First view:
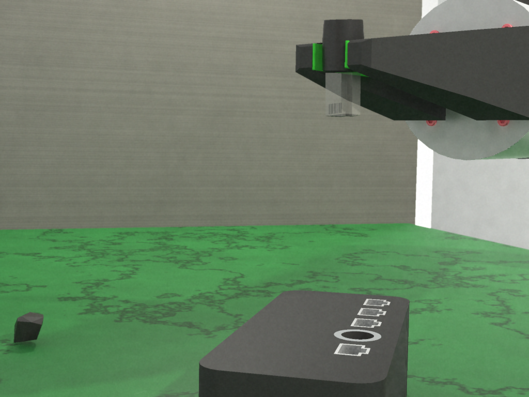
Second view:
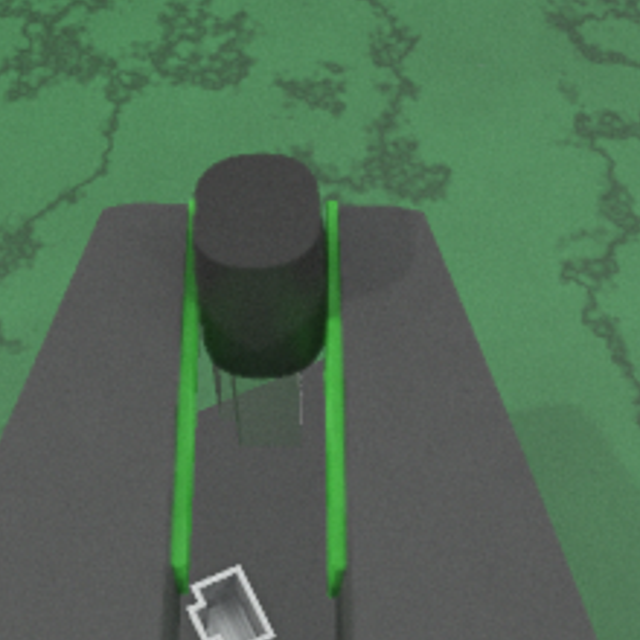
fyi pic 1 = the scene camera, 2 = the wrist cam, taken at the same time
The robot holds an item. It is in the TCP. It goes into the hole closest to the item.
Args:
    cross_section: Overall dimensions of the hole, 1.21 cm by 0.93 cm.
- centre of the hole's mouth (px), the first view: [349, 349]
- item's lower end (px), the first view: [342, 115]
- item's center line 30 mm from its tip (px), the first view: [343, 26]
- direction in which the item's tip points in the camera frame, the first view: [0.02, 0.98, 0.20]
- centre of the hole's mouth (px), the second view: [232, 611]
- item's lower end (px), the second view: [270, 401]
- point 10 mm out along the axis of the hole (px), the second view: [232, 594]
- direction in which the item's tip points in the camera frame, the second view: [0.06, 0.68, 0.73]
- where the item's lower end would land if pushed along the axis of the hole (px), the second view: [260, 605]
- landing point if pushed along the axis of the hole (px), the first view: [337, 347]
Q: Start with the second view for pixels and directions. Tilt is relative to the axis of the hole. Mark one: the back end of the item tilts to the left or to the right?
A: left
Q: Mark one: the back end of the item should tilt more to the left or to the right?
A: right
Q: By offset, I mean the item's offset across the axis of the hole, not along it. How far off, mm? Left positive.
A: -5 mm
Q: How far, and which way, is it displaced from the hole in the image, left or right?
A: 5 mm right
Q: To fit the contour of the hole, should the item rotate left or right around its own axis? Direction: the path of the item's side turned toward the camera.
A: right
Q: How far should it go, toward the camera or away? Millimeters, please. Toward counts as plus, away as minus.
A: +1 mm
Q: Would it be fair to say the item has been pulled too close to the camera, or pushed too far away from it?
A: pushed
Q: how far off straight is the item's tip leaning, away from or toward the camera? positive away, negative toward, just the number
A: -7°
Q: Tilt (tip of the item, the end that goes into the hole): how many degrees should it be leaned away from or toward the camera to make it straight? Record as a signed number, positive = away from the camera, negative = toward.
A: 7°
